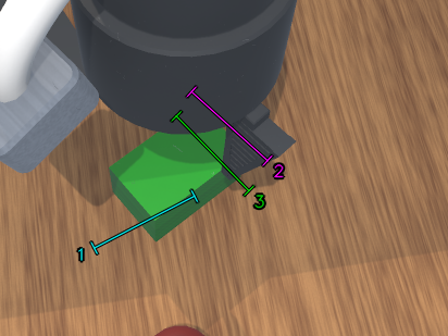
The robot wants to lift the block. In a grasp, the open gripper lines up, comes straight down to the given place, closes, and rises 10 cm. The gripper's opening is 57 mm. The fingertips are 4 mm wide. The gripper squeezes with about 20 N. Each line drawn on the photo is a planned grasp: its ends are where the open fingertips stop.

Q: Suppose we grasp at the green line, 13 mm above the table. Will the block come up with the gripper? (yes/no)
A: yes
